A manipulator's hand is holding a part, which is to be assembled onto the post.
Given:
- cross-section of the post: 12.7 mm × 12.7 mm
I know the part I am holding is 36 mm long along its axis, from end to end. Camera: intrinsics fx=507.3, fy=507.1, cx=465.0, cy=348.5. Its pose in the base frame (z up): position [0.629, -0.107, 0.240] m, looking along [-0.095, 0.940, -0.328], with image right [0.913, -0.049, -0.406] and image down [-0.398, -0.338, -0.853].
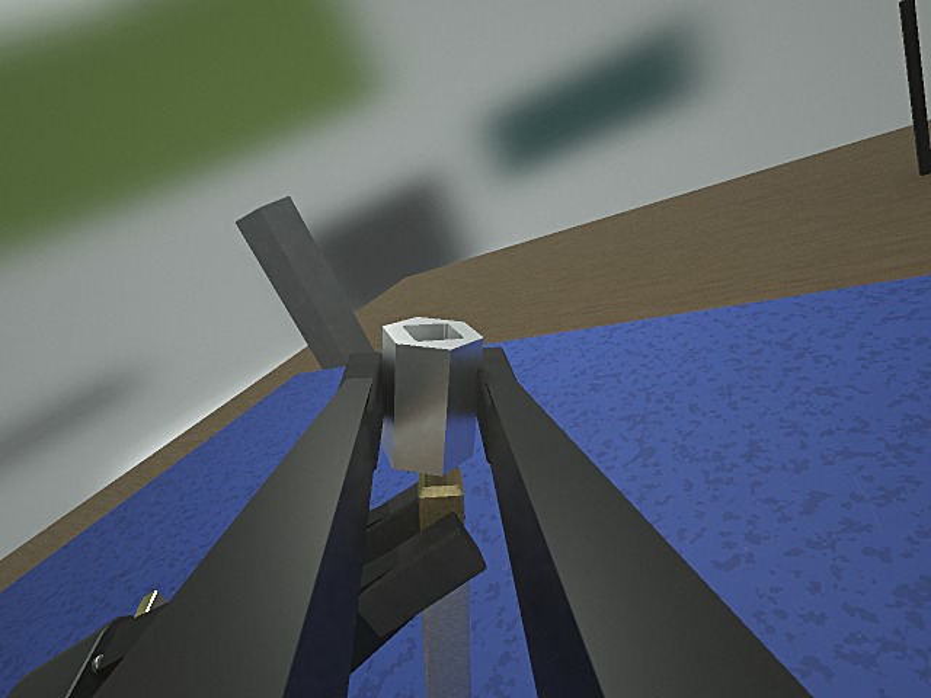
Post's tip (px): (440,476)
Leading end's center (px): (426,450)
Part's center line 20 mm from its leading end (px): (429,386)
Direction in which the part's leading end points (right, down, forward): [-0.07, 0.94, 0.34]
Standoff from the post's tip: 6.7 mm
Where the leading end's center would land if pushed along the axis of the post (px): (427,470)
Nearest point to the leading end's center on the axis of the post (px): (439,456)

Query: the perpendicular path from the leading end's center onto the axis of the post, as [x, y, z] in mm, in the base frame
[3.4, -3.4, -1.5]

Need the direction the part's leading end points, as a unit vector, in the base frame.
[-0.47, 0.01, -0.88]

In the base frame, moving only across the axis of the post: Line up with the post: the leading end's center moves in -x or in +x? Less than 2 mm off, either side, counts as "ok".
+x

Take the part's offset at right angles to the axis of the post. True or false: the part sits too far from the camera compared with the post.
True

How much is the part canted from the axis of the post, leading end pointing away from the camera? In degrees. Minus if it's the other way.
0

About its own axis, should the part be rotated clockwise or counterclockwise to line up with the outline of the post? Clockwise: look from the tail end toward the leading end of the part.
Clockwise

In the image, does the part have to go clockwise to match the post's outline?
Yes.

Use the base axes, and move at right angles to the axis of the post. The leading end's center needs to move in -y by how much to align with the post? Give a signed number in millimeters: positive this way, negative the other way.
+3.4
